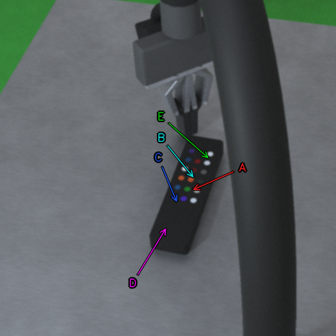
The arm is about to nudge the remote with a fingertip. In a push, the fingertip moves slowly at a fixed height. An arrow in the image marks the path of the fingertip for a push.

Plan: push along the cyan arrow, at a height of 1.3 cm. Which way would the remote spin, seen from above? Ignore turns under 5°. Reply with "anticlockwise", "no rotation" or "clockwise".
clockwise
